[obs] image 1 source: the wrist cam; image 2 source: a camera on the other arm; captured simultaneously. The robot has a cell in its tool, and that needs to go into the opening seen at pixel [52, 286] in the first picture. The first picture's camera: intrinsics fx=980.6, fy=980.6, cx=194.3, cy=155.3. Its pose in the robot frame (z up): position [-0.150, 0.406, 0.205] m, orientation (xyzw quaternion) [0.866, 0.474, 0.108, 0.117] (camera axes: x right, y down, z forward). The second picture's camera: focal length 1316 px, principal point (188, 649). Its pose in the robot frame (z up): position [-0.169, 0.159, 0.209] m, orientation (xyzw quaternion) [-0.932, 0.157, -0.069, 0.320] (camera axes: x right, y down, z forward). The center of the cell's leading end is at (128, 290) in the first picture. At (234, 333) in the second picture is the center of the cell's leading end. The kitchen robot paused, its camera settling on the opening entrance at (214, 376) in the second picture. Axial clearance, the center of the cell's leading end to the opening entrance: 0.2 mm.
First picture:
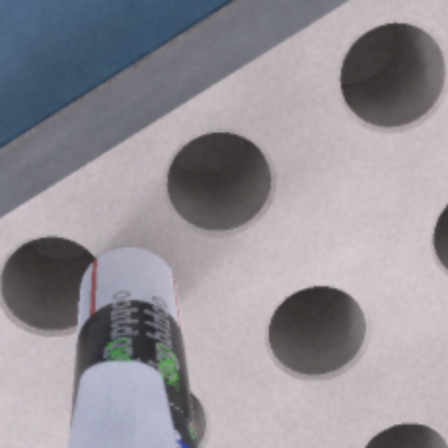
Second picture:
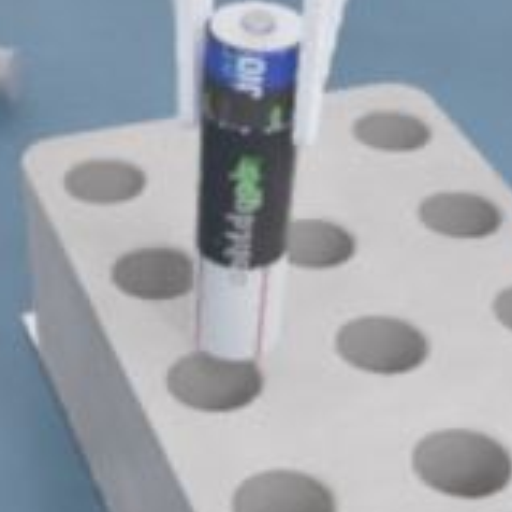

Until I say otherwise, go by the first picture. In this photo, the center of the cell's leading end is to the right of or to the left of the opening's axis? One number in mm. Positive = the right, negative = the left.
14.5

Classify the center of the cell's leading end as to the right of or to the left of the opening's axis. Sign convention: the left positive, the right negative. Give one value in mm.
-14.5
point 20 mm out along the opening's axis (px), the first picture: (44, 337)
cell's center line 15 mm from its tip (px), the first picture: (129, 328)
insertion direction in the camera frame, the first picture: [-0.08, -0.31, 0.95]
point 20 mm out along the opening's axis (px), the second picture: (218, 294)
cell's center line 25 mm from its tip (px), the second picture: (242, 229)
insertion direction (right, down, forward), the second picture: [-0.03, 0.62, 0.79]
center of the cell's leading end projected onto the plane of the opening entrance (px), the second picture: (233, 333)
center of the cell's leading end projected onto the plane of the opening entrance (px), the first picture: (128, 290)

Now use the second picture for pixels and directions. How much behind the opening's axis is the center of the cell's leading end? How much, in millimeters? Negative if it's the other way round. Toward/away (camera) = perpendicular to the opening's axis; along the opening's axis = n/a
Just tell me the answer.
14.0
